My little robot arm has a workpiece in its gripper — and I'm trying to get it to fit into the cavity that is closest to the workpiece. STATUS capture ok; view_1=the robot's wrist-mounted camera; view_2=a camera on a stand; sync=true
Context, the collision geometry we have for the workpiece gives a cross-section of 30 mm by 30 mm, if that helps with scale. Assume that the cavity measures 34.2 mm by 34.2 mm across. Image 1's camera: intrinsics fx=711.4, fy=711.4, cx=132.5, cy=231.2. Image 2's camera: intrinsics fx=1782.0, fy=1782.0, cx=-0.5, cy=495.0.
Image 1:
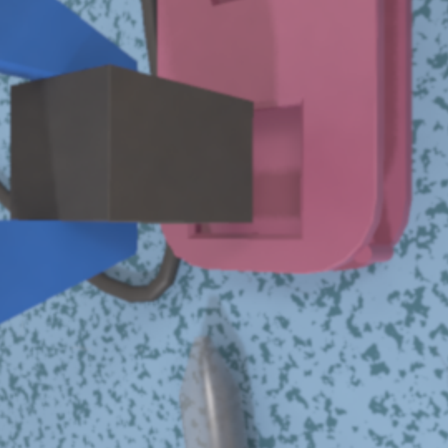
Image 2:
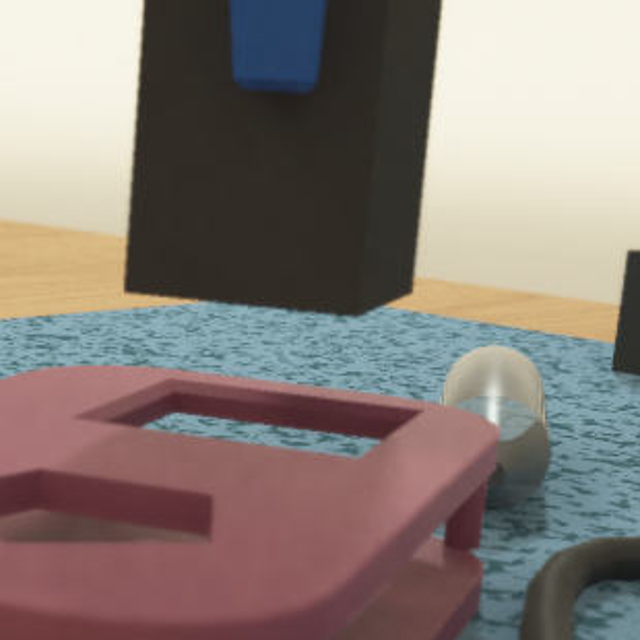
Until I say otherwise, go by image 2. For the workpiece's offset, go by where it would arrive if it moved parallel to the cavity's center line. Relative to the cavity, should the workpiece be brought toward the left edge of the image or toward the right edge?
It should be brought toward the left edge.

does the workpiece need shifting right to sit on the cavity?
no

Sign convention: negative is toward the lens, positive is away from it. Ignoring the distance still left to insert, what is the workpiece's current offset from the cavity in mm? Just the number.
-0.8

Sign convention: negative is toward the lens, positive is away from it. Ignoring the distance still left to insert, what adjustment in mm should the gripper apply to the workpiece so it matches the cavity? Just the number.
0.8
